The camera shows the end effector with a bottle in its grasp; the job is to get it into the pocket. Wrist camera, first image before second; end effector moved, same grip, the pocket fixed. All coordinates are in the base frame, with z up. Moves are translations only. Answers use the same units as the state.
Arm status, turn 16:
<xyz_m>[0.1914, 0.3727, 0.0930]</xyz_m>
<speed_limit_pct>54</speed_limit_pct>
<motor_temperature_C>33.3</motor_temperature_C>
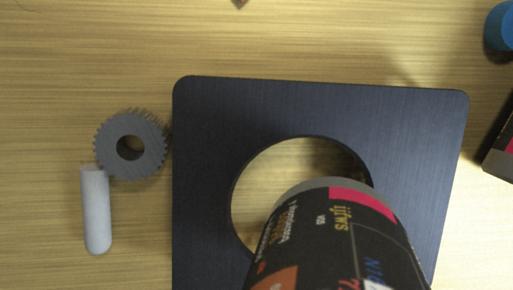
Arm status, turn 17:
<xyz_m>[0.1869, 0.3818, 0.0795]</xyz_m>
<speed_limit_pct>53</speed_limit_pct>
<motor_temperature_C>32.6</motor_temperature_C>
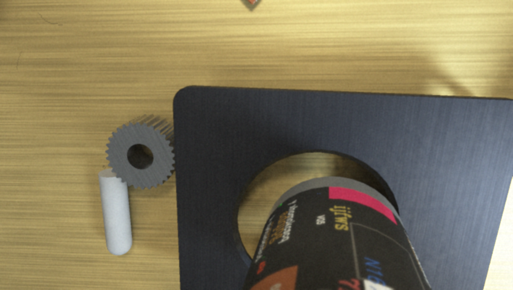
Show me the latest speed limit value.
53%
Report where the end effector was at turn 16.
[0.1914, 0.3727, 0.0930]
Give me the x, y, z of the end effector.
[0.1869, 0.3818, 0.0795]
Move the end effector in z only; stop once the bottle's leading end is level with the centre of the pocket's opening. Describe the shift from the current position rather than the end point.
[0.0000, 0.0000, -0.0033]
